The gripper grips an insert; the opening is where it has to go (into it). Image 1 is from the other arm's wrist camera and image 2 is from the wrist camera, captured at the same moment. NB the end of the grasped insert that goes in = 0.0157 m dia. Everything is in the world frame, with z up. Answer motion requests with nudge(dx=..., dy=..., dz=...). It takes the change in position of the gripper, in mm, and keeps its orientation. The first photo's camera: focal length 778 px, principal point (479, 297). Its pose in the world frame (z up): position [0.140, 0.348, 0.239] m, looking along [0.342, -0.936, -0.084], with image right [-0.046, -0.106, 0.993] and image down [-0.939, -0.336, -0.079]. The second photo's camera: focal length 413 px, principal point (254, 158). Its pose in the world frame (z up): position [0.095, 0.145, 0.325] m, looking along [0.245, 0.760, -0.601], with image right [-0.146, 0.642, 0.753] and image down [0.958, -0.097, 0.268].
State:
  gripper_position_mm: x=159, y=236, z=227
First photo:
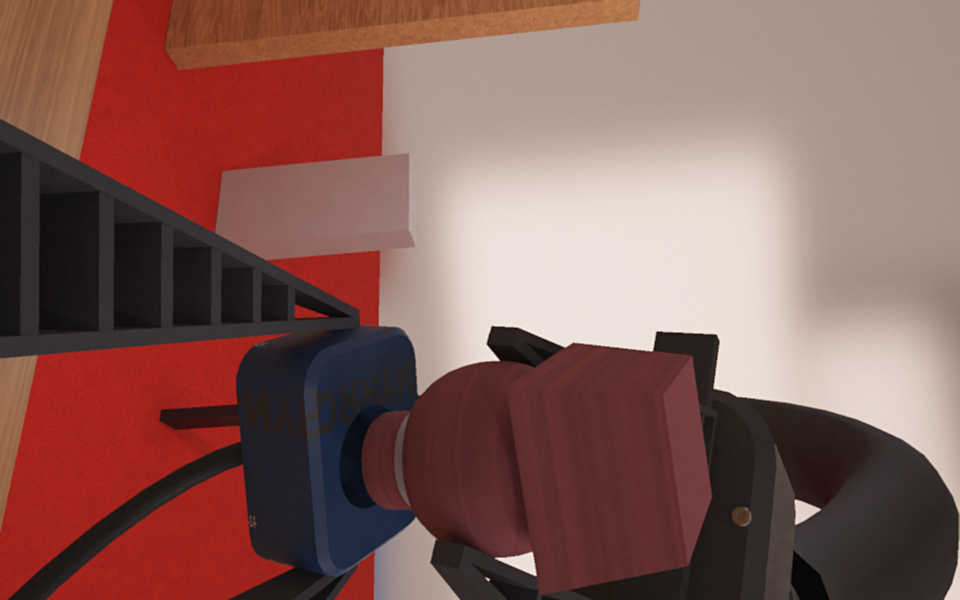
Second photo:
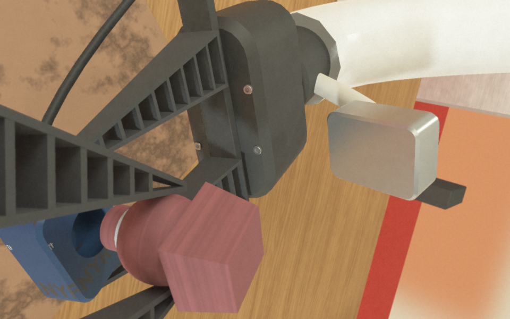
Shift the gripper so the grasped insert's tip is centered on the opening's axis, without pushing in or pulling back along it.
nudge(dx=0, dy=-4, dz=2)
